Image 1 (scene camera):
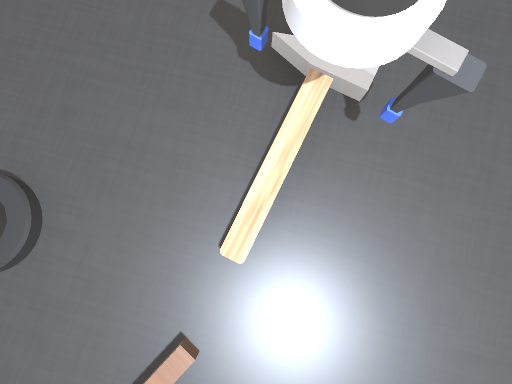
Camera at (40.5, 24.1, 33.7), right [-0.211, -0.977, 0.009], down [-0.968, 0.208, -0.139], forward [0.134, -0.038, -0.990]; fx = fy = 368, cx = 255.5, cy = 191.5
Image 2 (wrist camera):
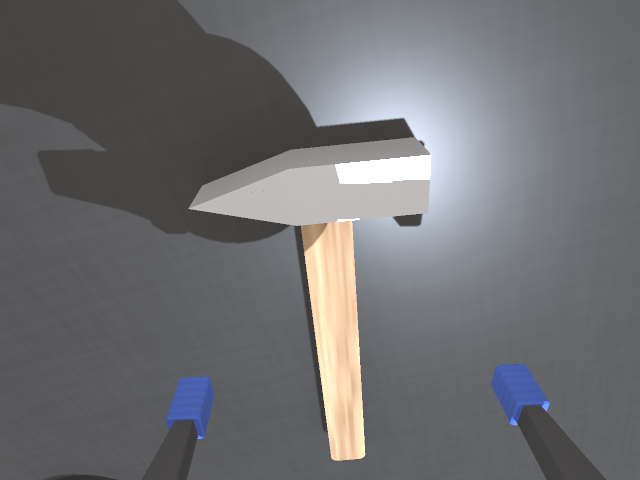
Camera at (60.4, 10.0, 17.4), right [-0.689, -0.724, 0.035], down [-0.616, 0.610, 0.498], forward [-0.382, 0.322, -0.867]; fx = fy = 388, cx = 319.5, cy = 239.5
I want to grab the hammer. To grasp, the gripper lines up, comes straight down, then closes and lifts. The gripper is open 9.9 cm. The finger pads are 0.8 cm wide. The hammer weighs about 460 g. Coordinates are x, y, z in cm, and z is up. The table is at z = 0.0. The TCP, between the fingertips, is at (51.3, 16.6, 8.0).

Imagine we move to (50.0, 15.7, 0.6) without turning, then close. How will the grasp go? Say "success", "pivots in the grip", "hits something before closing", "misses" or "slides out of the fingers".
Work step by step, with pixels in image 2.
Open fingertips: (271, 271) and (460, 265)
Their height above the table: 0.6 cm
Way in: clear.
The fingers overlap it by 1.3 cm from their tips.
Width at the pads: 2.6 cm
Once gripped, the pads press on it about 20° from head-on.
Weight: about 460 g
Center of mass: (331, 206), 3.9 cm horizontally from the middle of where it's gripped
That's more twist than the pads can resist.
Answer: pivots in the grip
